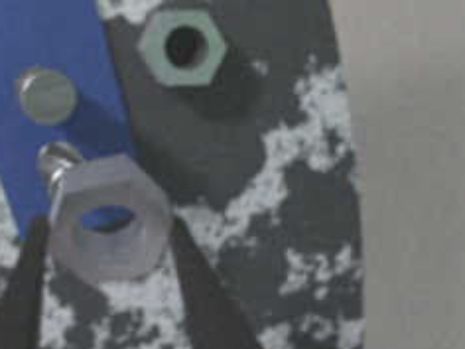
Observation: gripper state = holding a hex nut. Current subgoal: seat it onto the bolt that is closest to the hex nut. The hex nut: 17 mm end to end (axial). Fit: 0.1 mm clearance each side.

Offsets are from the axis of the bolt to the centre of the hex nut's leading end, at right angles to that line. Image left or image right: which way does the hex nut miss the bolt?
Image right

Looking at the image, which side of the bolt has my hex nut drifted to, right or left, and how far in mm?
Right, 4 mm

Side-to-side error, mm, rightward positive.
4 mm

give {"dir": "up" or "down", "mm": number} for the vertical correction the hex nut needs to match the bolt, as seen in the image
{"dir": "down", "mm": 4}

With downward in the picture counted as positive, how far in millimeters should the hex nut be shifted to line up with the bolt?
+4 mm

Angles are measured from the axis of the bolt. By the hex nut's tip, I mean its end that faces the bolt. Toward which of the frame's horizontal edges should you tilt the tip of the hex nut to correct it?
Toward the bottom edge

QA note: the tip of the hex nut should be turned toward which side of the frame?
Left

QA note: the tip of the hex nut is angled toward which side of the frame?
Right

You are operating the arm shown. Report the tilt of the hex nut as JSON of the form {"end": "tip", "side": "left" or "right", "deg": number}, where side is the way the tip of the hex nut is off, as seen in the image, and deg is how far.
{"end": "tip", "side": "right", "deg": 9.9}
